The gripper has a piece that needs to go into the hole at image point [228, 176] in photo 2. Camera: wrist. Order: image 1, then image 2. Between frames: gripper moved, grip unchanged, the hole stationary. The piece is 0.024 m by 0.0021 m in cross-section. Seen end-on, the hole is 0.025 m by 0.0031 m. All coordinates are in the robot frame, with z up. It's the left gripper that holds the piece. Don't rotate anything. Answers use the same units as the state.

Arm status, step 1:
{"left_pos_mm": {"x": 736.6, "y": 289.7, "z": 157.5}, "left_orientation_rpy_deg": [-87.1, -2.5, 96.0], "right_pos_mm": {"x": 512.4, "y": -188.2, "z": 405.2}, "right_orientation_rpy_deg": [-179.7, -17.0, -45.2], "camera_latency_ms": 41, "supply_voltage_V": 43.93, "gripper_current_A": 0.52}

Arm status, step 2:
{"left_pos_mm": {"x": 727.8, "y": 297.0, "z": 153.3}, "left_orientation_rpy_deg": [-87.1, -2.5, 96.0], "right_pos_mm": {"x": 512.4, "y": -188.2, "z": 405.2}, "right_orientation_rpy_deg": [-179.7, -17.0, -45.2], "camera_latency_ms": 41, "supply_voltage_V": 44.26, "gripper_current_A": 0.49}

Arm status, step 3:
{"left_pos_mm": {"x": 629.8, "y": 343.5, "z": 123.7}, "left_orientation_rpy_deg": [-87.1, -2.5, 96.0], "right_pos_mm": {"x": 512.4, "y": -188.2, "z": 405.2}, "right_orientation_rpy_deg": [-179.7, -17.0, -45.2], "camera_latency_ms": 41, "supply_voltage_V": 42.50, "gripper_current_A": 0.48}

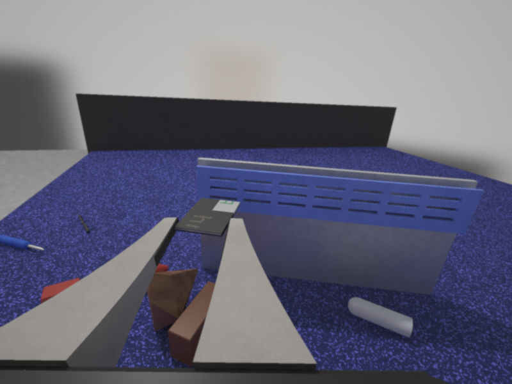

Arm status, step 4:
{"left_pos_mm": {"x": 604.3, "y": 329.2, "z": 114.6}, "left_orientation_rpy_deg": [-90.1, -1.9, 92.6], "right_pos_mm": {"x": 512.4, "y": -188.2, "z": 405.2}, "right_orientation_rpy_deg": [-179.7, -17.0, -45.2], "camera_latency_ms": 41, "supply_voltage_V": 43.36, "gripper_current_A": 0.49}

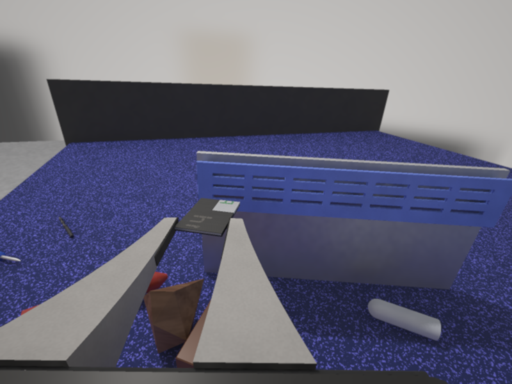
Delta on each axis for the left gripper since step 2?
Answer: {"x": -123.5, "y": 32.2, "z": -38.7}
